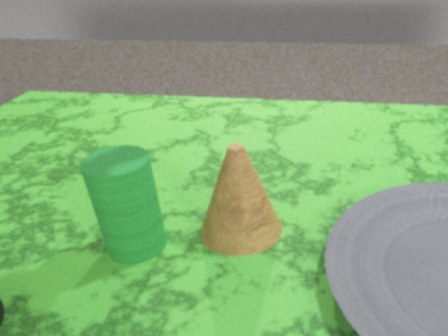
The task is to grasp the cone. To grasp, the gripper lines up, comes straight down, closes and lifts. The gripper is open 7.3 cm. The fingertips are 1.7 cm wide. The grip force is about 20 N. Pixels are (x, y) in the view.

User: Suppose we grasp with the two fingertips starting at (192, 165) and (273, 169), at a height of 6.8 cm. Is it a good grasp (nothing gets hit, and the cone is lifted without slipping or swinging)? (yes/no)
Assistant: yes
